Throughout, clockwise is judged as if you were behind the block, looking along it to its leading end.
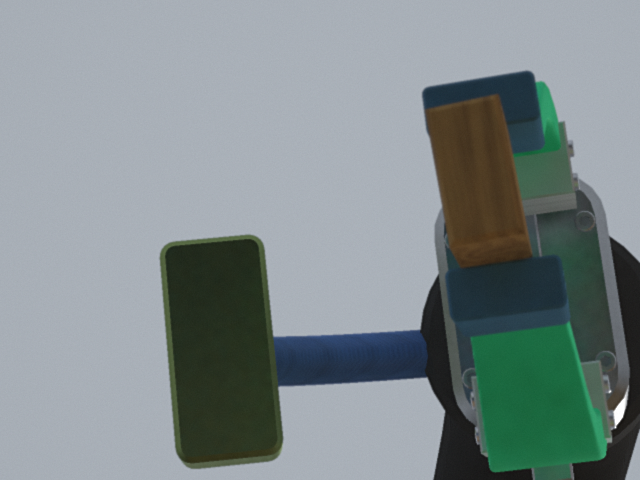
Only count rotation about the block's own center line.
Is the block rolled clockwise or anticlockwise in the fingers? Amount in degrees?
Clockwise, 3°
